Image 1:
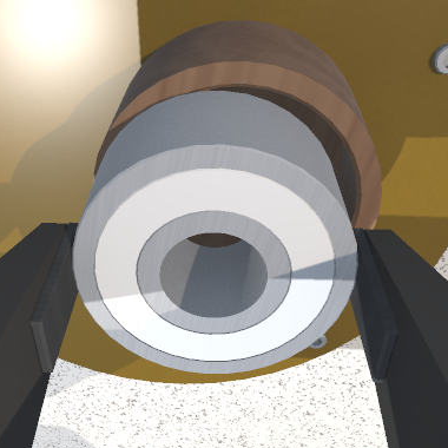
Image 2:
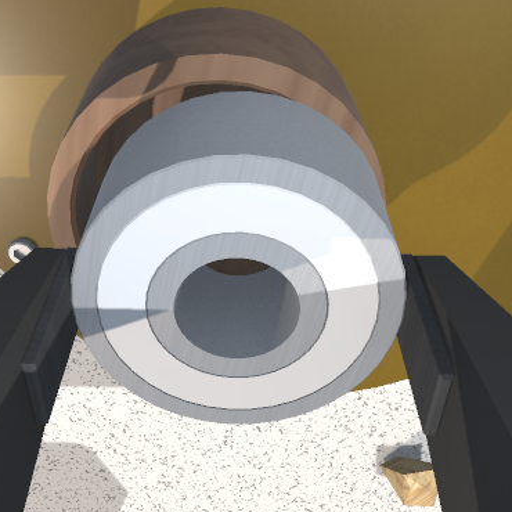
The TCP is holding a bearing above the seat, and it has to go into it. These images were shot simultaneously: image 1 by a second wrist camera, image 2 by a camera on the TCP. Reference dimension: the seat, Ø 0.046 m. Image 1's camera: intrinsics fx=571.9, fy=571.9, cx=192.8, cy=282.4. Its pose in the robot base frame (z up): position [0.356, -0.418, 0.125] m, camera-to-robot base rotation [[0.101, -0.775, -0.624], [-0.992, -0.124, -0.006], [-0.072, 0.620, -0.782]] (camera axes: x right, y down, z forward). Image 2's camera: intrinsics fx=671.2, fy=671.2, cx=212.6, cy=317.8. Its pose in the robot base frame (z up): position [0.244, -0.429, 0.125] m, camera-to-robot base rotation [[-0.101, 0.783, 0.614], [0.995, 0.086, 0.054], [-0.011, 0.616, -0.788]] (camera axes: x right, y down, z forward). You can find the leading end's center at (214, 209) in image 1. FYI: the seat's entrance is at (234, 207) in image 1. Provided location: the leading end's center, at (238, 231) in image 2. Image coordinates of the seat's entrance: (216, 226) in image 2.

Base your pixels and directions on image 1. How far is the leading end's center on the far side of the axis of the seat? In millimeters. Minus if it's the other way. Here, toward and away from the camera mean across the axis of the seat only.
0

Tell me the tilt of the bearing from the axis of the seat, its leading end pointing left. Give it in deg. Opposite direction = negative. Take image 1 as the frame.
2

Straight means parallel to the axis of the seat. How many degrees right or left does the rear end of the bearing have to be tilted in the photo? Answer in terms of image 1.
2° left.

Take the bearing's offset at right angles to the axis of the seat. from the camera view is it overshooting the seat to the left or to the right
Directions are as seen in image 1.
to the left

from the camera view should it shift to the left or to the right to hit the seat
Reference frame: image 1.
to the right

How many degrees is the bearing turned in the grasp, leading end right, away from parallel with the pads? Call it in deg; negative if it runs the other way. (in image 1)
0
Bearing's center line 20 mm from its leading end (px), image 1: (213, 273)
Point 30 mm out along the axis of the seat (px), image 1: (230, 309)
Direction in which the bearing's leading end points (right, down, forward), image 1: [0.04, -0.62, 0.79]
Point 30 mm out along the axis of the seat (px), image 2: (214, 345)
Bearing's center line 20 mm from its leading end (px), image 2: (236, 306)
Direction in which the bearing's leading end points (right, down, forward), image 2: [0.04, -0.62, 0.78]
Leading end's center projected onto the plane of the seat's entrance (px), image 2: (238, 227)
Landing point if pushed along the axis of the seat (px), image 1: (215, 206)

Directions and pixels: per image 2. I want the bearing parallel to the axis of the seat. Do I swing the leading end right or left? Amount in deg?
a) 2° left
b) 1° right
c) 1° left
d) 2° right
a

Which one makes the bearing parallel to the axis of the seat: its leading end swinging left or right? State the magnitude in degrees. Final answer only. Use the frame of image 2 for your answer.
Left, 2°

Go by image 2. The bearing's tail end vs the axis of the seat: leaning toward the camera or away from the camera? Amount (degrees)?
0°

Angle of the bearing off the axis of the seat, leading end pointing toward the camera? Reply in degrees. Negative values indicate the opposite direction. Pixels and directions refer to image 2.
0
